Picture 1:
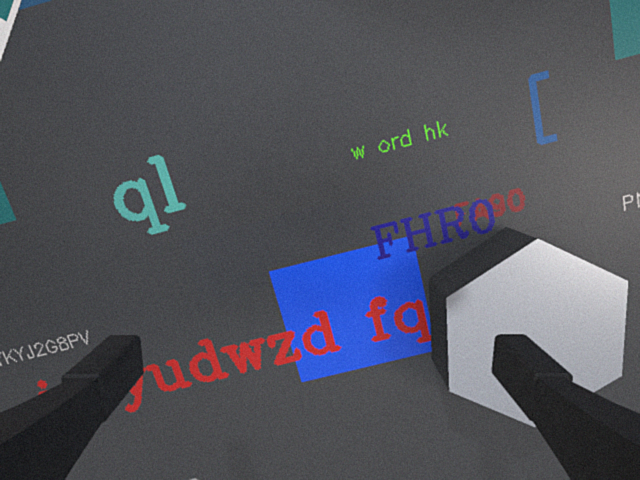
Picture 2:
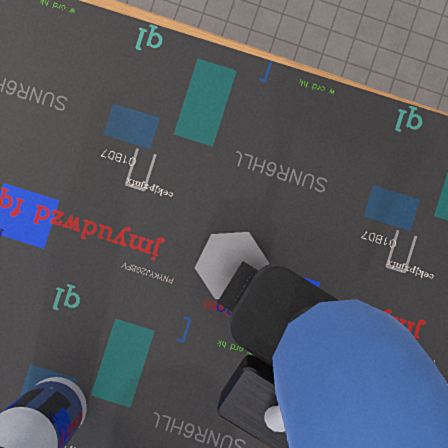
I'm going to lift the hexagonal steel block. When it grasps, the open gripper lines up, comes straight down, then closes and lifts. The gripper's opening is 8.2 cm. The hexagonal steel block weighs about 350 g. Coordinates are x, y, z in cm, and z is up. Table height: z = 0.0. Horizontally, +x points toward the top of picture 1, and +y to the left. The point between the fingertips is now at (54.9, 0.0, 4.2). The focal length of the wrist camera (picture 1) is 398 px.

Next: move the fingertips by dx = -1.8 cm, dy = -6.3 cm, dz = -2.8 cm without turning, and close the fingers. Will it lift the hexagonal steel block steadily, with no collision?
Yes.

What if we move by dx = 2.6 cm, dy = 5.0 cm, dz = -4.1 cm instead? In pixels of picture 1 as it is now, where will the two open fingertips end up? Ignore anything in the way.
(35, 217) and (290, 217)

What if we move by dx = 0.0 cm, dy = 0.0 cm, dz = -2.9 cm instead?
(183, 308) and (451, 308)

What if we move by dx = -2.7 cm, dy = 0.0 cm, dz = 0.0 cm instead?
(153, 455) and (482, 454)

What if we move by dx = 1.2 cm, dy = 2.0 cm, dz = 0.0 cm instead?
(49, 305) and (409, 304)

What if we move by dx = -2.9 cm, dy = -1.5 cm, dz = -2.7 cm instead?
(236, 396) and (494, 396)
